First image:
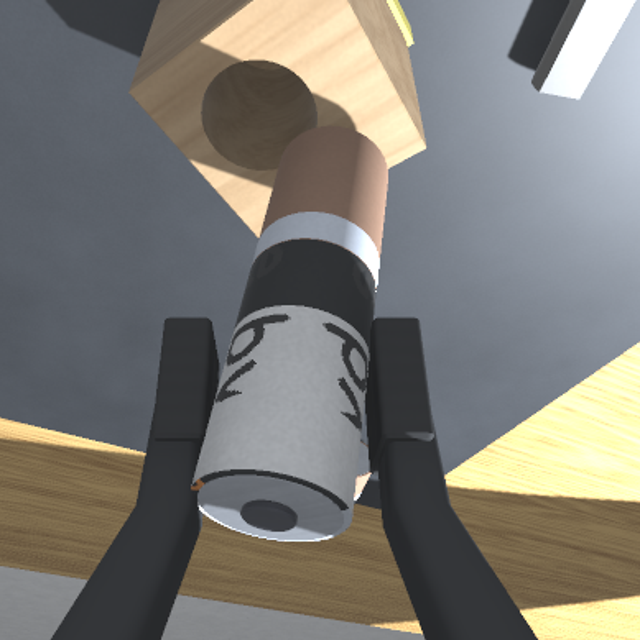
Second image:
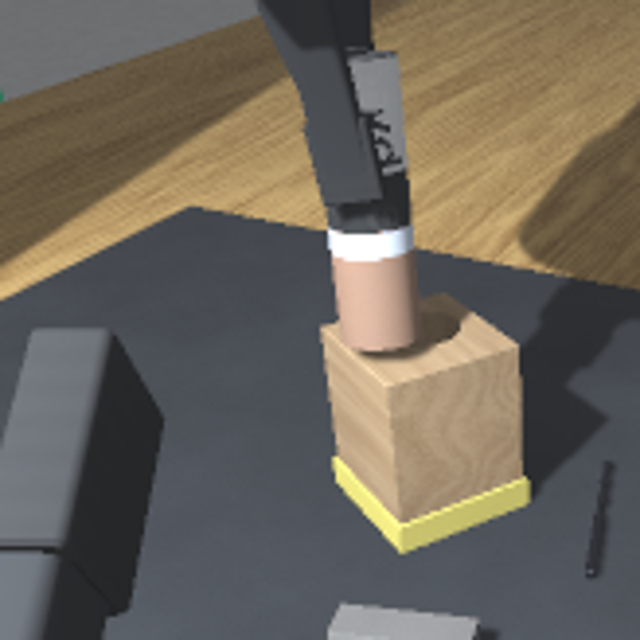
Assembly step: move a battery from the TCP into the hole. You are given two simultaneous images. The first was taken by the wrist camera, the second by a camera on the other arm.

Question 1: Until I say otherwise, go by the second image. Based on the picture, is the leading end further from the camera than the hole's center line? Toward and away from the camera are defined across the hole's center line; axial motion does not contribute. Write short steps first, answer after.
The second image: leading end at (382, 337), hole at (421, 328)
The first image: leading end at (333, 175), hole at (259, 119)
Let g be the gap along the axis, d the offset away from the second image's camera, and s the offset to the right in the second image
s ≈ -10.7 mm
In the second image it looks -1.8 mm out along the axis: 0.89 g + 0.45 d + 0.01 s = -1.8
In the first image it looks 15.1 mm across the axis (right is positive): -0.96 d - 0.28 s = 15.1
Solving: g = 4.5 mm, d = -12.6 mm
So: no

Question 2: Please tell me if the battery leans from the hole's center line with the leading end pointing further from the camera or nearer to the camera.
nearer

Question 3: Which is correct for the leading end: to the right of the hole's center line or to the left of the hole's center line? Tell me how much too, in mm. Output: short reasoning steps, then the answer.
Leading end at (382, 337), hole at (421, 328)
Gap along the axis ≈ 4.4 mm
Pushed straight in, it lands at (383, 352)
Its miss has a component of 39.9 px to the left
Scale that way ≈ 3.74 px/mm
Offset = 39.9 / 3.74 = 10.7 mm
So: left, 10.7 mm

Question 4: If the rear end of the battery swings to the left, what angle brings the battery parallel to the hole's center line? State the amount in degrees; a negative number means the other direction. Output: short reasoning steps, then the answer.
Leading end at (382, 337)
50 mm back along its center line: (361, 142)
If it were straight, that would be at (363, 148)
The difference has a component of 1.3 px to the left
At about 4.22 px/mm, that's 1.3 / 4.22 = 0.3 mm
Its rear end leans asin(0.3 / 50) = 0° that way
So: 0
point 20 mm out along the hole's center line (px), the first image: (253, 185)
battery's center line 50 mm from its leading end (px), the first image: (293, 385)
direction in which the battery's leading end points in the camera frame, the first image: [0.16, -0.82, 0.56]
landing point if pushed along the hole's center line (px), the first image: (332, 162)

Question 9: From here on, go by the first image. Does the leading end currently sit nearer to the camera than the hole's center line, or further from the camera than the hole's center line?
further

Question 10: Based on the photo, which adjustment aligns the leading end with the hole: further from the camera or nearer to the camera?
nearer

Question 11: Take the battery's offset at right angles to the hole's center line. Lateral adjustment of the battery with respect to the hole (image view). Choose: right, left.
Left
